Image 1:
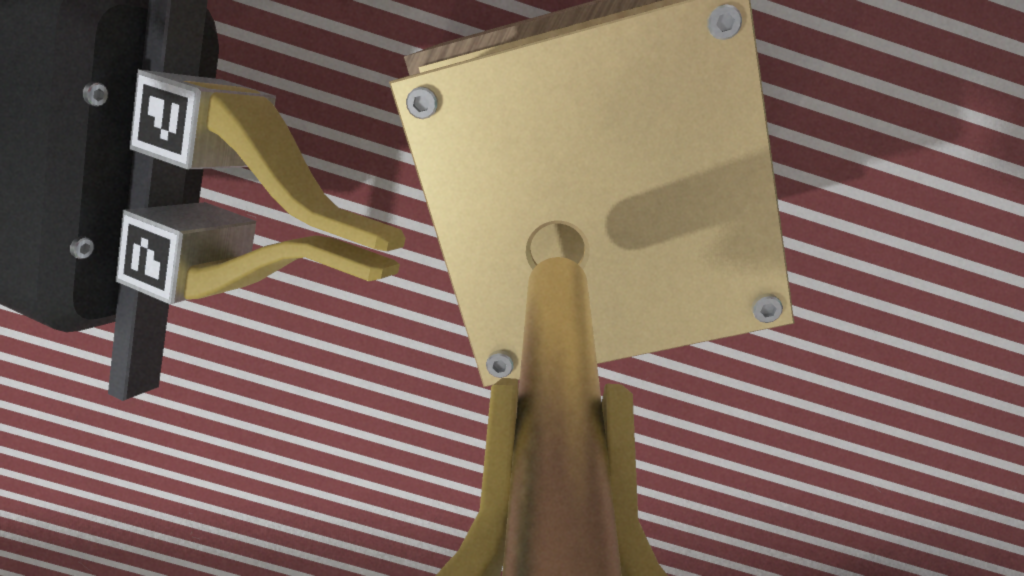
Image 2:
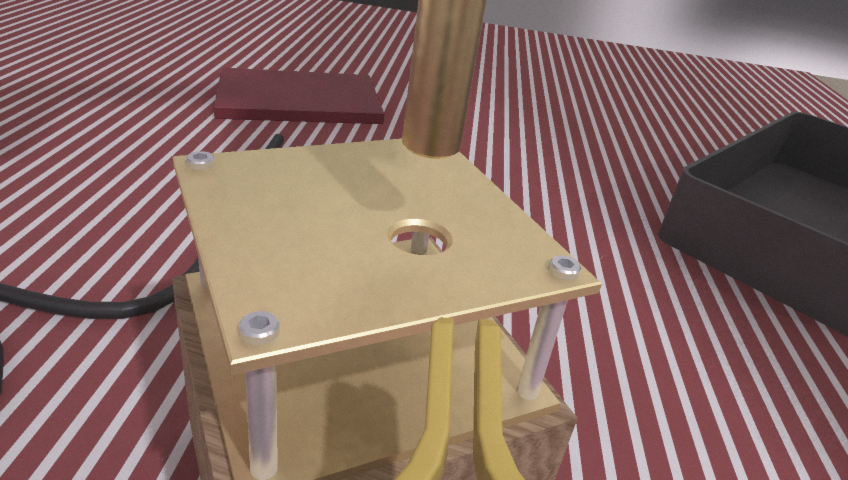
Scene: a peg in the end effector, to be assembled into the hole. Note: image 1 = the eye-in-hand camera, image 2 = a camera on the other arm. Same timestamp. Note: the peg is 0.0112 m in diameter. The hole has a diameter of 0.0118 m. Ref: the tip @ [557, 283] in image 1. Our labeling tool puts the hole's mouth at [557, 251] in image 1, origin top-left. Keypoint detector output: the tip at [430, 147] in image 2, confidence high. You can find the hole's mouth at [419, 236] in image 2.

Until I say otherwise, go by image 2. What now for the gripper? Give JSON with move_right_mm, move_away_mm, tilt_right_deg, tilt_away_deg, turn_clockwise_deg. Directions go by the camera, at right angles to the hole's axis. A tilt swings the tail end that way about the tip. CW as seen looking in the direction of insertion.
{"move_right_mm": 0.3, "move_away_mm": 0.1, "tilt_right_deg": 0, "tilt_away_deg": 0, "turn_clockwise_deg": 0}
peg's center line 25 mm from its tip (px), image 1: [558, 342]
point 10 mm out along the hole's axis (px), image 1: [557, 267]
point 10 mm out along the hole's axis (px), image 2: [425, 193]
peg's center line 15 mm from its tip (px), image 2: [442, 69]
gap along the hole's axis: 20 mm
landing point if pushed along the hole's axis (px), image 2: [418, 236]
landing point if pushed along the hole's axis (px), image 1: [557, 250]
